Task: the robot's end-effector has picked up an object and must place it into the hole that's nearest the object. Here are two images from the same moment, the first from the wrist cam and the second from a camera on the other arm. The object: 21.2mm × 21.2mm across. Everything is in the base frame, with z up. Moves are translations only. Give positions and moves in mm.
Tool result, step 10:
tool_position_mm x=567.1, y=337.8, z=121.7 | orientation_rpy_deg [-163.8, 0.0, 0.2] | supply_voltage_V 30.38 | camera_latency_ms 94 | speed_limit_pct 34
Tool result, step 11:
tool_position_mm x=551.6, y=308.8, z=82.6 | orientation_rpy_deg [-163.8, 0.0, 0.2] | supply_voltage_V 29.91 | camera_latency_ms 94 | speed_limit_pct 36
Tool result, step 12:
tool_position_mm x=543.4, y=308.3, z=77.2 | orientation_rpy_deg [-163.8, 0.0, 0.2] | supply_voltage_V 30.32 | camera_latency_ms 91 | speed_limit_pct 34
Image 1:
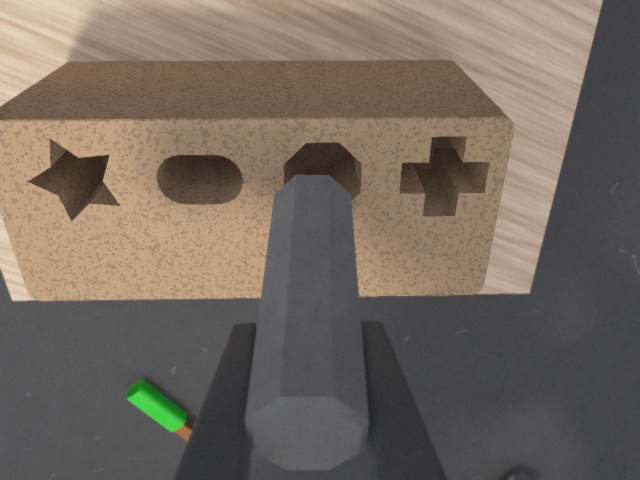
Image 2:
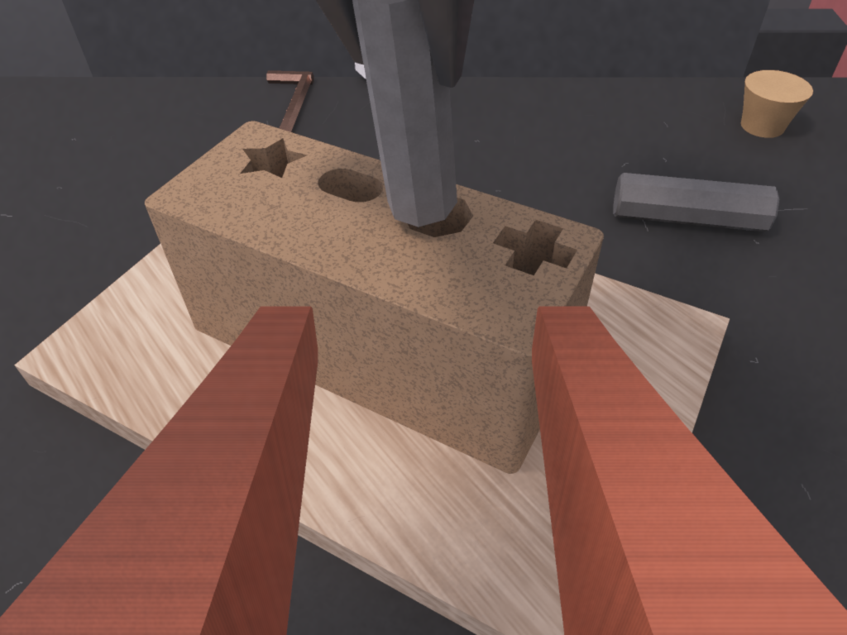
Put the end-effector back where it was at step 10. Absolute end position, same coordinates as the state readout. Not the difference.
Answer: x=567.1, y=337.8, z=121.7
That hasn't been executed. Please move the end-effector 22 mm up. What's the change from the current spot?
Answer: x=0.0, y=0.0, z=22.0
